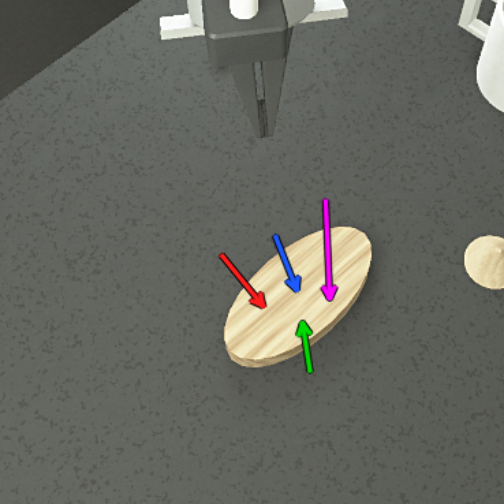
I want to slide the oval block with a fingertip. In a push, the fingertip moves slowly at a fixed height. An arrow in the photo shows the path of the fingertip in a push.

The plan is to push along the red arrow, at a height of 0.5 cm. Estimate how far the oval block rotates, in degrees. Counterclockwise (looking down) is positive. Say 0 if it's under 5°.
16

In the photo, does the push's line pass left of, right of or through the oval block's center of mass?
Left of it

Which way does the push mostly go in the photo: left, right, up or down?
down
